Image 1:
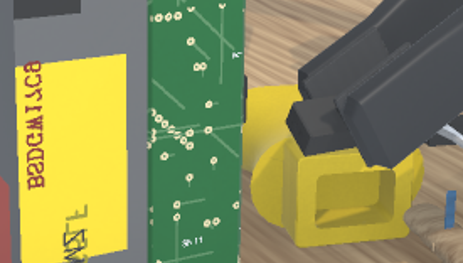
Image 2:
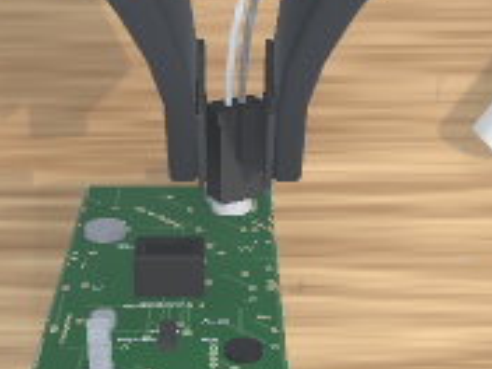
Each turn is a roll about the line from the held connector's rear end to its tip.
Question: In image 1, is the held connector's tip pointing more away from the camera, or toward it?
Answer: toward
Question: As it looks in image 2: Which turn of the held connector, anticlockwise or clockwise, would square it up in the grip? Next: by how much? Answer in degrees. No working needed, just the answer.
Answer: clockwise, 30 degrees
